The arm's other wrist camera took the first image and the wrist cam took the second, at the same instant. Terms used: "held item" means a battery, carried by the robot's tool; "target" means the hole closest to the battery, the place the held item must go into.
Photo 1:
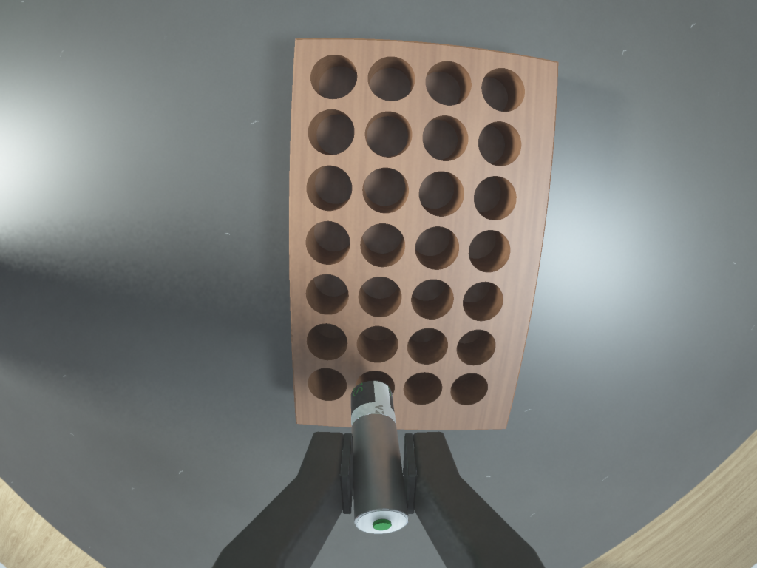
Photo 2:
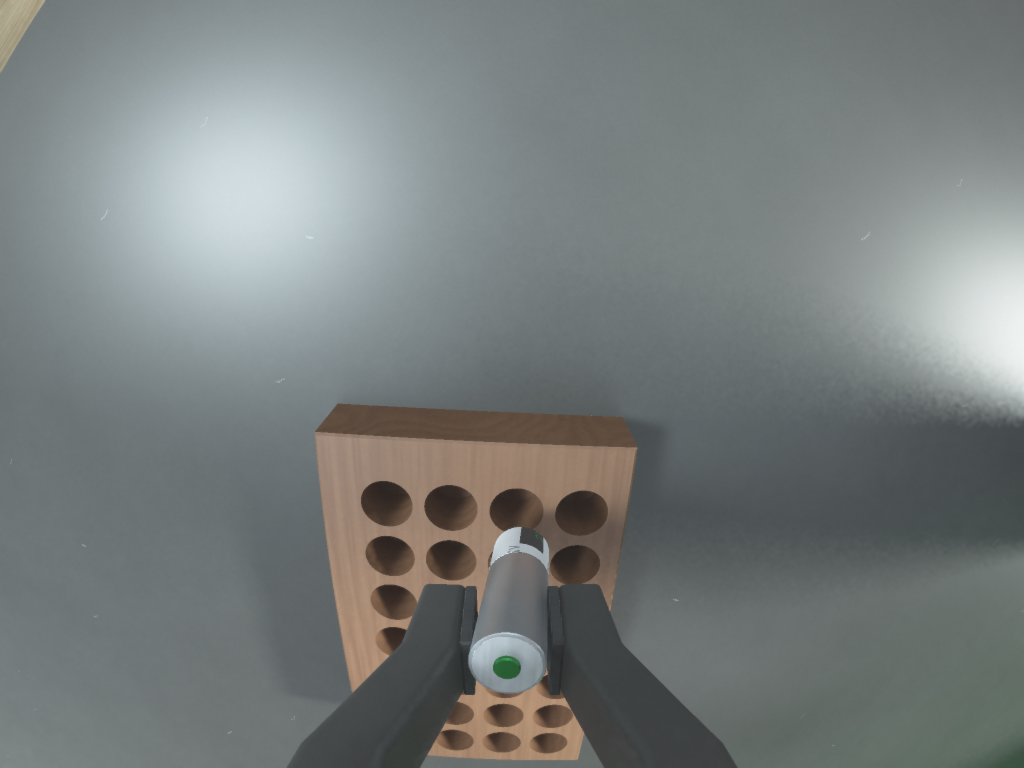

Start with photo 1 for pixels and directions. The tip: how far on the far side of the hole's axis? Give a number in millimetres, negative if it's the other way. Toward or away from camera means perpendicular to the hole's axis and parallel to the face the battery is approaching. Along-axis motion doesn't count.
-4.6
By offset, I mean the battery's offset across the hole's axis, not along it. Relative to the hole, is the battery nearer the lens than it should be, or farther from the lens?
Nearer
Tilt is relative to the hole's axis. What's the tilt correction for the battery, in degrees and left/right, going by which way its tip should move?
4° right
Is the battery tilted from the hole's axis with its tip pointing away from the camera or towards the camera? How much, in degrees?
towards, 10°
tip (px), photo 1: (371, 395)
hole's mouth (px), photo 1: (375, 387)
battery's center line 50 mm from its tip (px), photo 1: (381, 522)
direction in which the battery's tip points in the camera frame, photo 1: [-0.07, -0.48, 0.88]
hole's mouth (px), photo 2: (516, 511)
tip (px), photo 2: (521, 551)
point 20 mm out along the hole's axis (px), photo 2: (517, 553)
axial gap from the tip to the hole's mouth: 12.5 mm
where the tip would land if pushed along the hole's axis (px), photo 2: (520, 525)
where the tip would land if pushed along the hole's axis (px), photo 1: (371, 376)
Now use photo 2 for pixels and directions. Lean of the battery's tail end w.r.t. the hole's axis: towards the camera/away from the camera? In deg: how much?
towards, 10°
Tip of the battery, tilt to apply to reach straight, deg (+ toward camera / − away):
10°
